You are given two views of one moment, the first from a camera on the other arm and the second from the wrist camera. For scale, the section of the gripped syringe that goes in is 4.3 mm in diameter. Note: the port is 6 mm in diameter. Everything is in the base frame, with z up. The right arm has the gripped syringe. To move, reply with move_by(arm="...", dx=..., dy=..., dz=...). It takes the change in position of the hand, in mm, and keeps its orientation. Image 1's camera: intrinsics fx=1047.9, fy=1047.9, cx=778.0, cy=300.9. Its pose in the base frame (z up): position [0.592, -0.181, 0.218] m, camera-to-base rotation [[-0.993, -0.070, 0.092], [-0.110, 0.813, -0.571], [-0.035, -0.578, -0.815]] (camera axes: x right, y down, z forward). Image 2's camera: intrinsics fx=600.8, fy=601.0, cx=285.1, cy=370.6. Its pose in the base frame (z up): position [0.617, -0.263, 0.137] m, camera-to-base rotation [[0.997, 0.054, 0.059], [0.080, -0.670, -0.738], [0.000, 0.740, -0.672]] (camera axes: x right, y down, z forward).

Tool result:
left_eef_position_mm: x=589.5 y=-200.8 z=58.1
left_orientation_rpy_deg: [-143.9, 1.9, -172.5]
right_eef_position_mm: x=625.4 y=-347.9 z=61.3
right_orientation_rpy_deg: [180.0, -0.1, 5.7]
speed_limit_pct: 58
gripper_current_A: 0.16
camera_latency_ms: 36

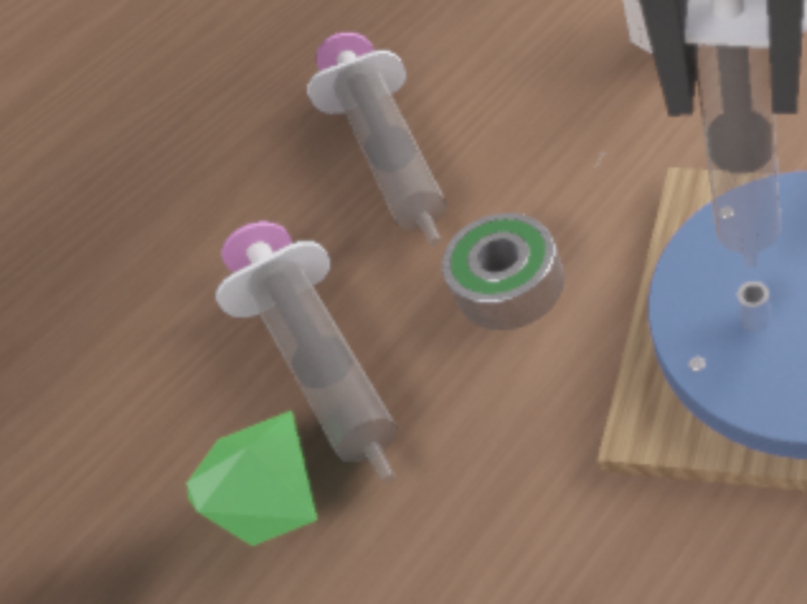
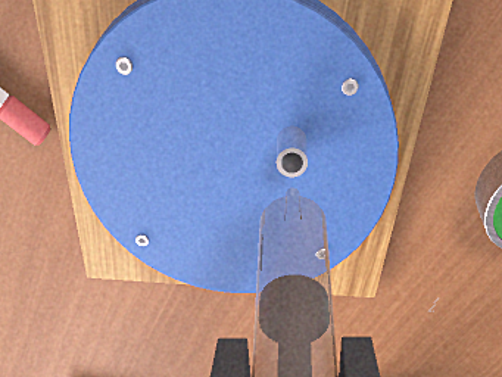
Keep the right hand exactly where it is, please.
move_by(arm="right", dx=0.0, dy=0.0, dz=0.0)

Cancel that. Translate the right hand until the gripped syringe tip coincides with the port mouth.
move_by(arm="right", dx=-0.5, dy=3.7, dz=-9.2)

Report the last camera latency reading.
36 ms
